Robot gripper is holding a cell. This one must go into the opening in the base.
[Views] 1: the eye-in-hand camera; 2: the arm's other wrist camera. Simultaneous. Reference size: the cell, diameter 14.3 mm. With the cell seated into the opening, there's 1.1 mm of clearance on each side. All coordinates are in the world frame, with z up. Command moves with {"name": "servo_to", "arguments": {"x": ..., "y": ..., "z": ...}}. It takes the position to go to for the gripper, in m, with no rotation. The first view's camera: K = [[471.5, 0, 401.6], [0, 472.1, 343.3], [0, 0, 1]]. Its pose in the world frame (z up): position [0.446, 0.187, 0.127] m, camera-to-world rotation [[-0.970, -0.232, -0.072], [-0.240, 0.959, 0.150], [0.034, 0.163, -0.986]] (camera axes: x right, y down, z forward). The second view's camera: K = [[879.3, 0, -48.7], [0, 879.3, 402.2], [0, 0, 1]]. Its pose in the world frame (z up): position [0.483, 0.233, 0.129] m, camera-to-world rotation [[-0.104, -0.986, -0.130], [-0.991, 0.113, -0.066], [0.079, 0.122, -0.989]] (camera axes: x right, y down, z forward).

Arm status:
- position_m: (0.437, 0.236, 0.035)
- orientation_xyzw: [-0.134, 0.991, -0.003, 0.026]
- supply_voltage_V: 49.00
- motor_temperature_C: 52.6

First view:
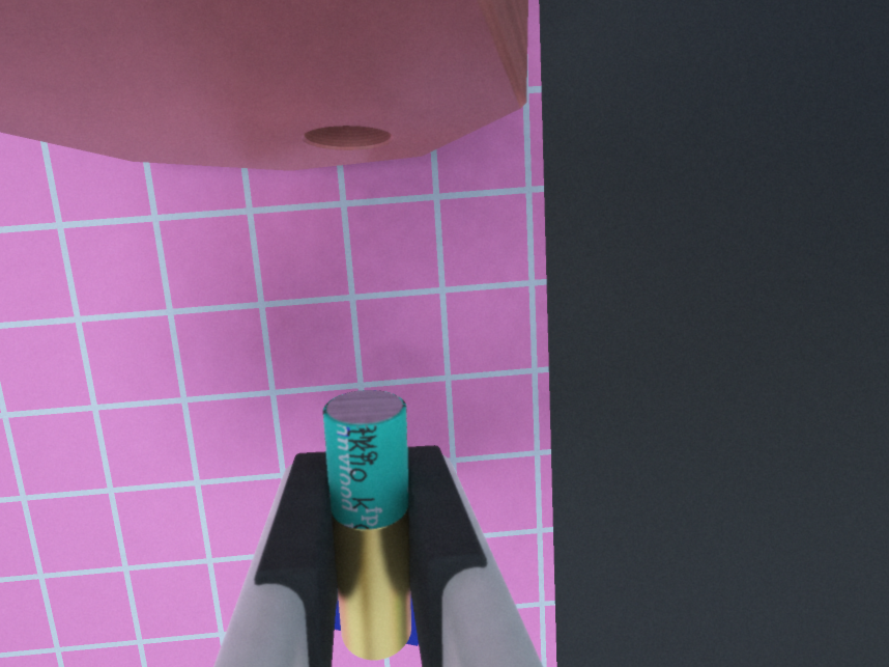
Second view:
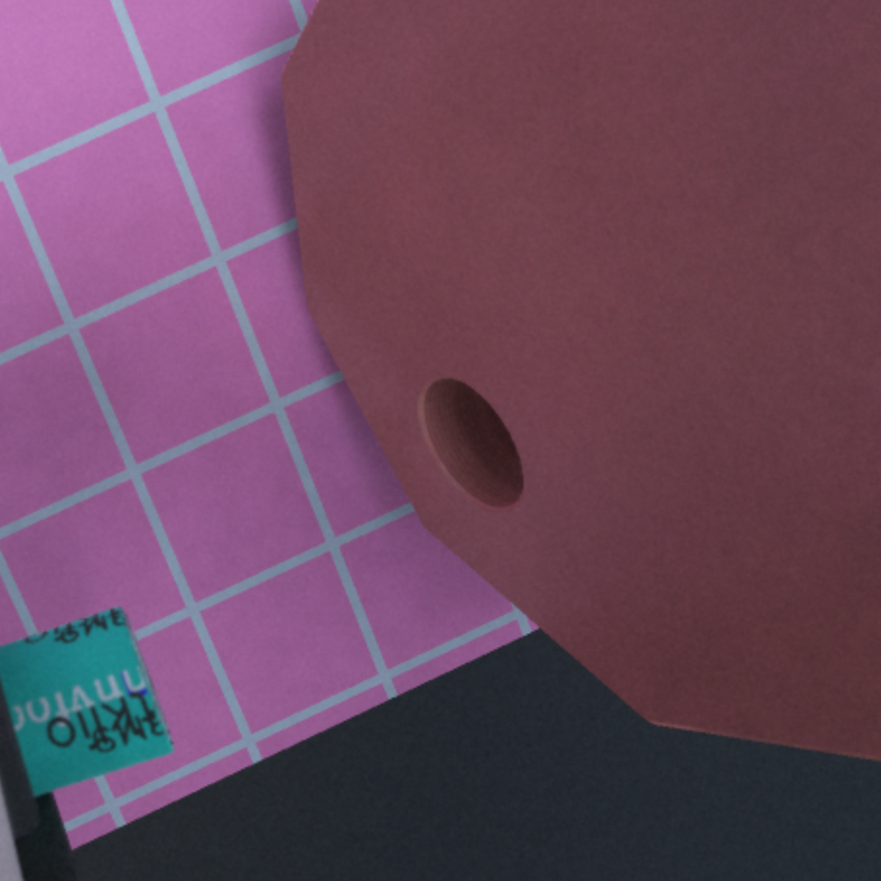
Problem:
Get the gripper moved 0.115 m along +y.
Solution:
{"name": "servo_to", "arguments": {"x": 0.437, "y": 0.351, "z": 0.035}}
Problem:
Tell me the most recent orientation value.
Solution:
[-0.134, 0.991, -0.003, 0.026]
